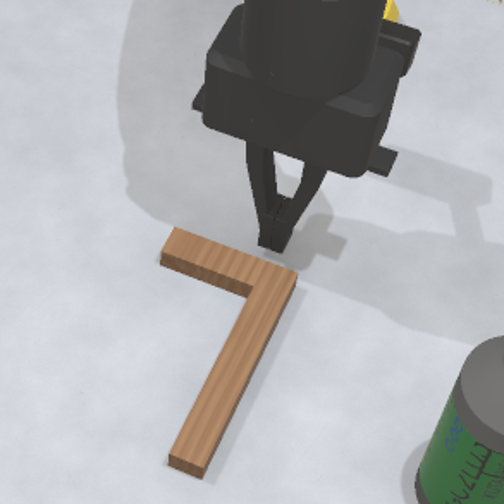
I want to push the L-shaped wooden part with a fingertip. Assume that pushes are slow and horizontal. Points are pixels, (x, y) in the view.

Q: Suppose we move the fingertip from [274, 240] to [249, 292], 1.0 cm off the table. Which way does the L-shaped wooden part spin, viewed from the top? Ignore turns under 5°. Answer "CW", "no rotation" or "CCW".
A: no rotation

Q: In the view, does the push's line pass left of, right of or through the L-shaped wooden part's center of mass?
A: Through it

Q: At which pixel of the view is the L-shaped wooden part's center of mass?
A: [228, 334]

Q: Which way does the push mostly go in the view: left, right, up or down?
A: down
